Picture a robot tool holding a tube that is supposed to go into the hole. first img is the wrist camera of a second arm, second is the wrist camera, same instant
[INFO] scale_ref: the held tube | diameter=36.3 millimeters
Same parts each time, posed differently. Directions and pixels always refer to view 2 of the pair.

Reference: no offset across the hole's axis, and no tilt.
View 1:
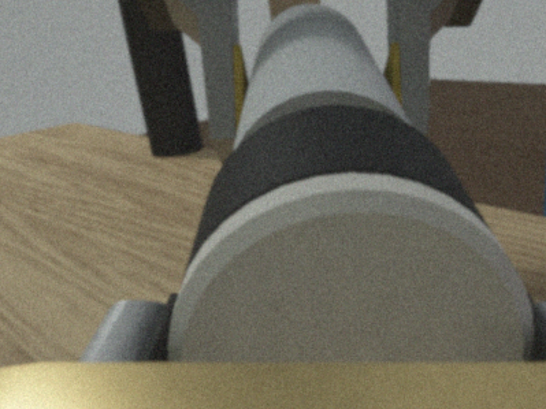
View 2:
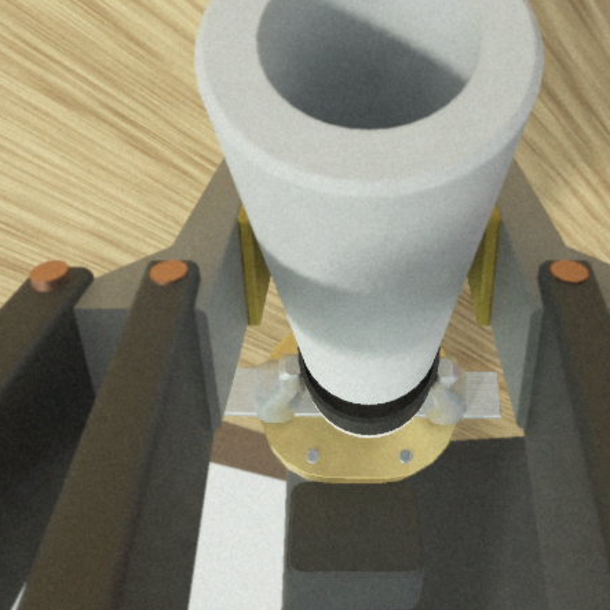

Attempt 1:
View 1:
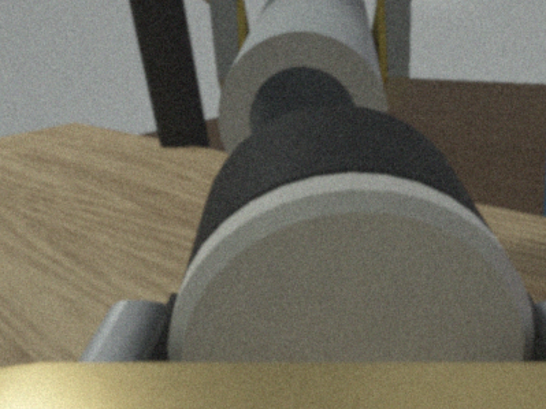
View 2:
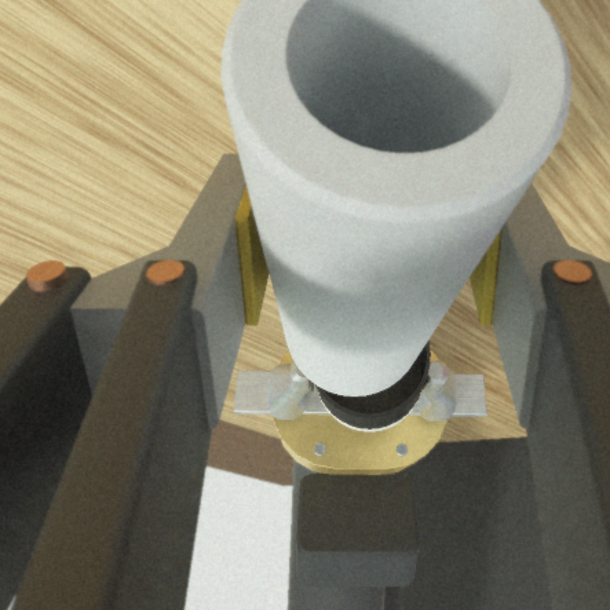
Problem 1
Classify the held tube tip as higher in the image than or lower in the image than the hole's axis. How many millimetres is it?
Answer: lower, 4.2 mm
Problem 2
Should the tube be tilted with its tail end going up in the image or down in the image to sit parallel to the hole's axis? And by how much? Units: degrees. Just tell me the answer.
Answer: up, 2°
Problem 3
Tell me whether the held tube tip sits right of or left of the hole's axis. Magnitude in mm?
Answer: left, 4.0 mm

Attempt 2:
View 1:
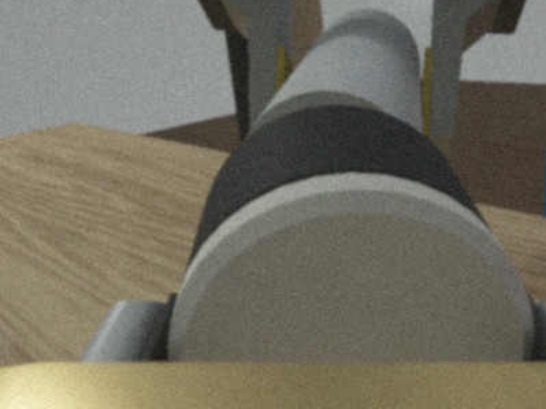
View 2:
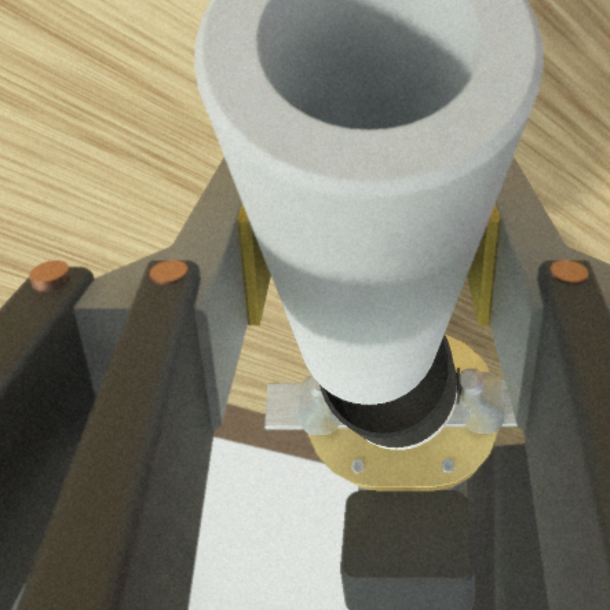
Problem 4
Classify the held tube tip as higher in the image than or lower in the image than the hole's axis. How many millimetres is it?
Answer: higher, 2.5 mm
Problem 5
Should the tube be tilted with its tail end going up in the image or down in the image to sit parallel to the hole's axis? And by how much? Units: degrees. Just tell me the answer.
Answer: 0°
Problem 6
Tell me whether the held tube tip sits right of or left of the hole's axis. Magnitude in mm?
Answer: right, 0.2 mm

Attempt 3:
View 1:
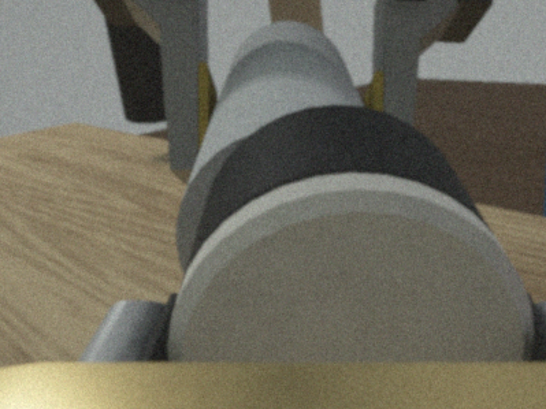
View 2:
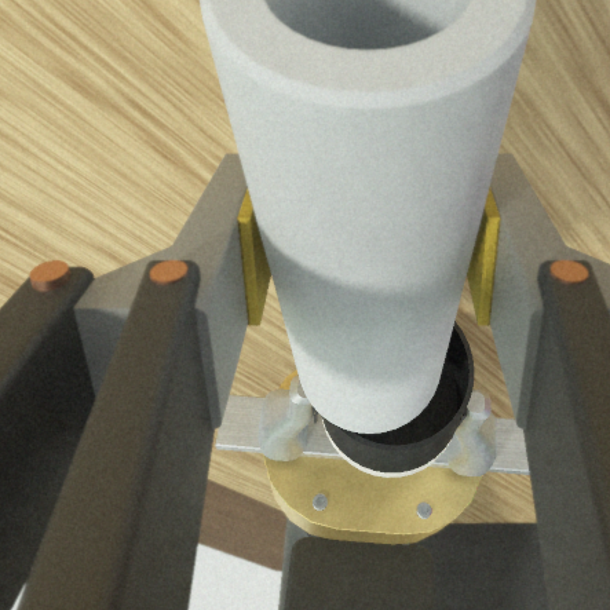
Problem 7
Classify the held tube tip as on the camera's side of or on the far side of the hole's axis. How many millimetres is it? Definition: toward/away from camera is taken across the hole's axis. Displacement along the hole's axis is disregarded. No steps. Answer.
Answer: far side, 1.0 mm
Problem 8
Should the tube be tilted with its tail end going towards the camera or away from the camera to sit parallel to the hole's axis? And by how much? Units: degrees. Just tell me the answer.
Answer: towards, 1°
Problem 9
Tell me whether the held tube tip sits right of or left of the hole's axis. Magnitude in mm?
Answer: left, 6.3 mm

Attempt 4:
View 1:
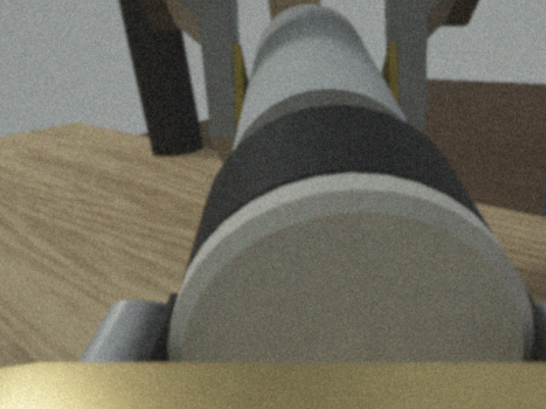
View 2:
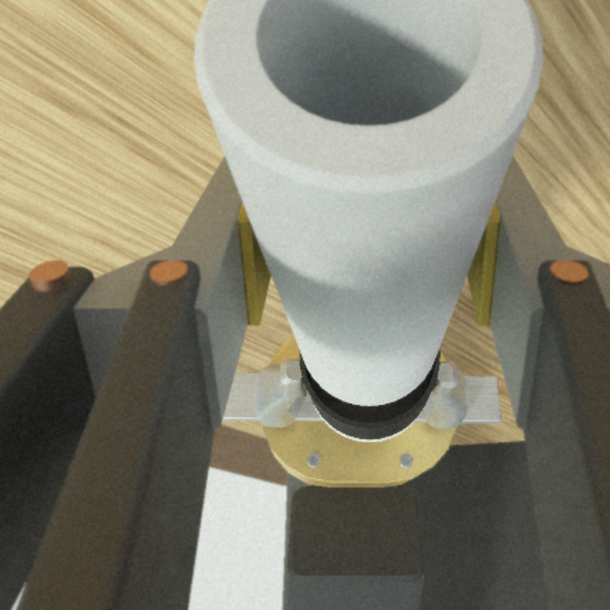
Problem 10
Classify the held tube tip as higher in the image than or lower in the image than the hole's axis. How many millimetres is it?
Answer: higher, 0.3 mm
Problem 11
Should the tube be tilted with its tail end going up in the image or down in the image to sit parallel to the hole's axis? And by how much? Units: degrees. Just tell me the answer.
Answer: 0°
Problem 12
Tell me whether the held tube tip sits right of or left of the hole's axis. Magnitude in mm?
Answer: left, 0.2 mm
